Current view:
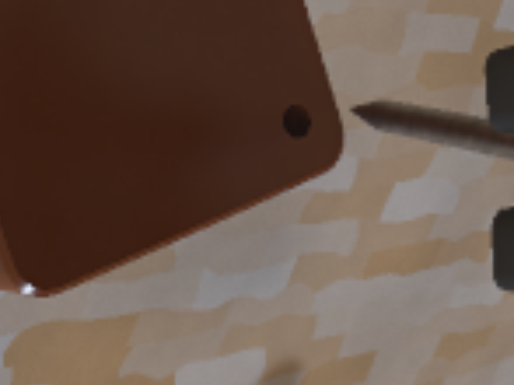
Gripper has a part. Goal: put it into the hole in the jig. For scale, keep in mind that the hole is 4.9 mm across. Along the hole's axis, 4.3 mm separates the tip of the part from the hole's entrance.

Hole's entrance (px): [297, 121]
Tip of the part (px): [351, 109]
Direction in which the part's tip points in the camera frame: [-0.38, -0.13, 0.91]
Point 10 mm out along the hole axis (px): [340, 116]
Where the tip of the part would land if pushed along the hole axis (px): [333, 111]
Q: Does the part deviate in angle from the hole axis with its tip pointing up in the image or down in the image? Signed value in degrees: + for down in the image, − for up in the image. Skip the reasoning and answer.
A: -11
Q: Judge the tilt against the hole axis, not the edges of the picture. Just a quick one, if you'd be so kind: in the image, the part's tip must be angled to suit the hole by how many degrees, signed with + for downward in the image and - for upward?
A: +11°
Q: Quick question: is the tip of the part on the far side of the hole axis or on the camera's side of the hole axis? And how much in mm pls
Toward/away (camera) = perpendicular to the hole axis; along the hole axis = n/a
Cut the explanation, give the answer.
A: Far side, 6.7 mm
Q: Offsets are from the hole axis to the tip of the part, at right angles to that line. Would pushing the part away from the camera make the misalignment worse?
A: Yes
